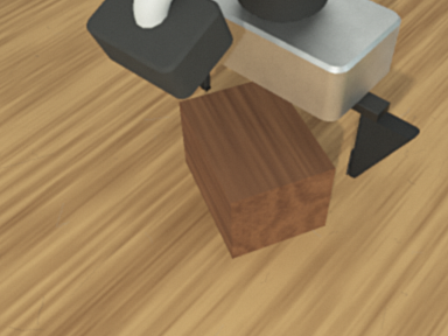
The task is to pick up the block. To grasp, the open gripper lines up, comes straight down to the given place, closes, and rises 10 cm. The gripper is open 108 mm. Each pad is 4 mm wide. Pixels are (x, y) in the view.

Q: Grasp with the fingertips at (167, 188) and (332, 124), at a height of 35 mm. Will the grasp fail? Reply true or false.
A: false
